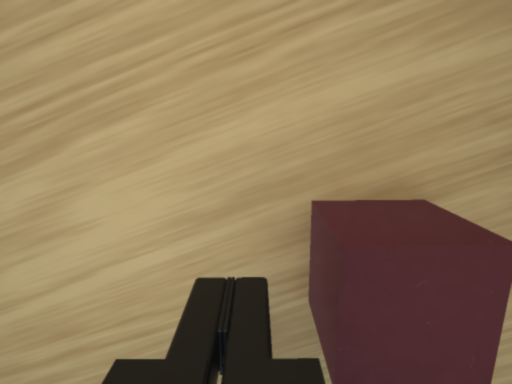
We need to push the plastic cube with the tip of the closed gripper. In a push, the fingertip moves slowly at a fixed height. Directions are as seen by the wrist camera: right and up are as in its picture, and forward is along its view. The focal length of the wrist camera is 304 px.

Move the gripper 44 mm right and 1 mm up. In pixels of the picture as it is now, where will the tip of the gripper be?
(348, 292)

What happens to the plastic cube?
It slides along with almost no turn.
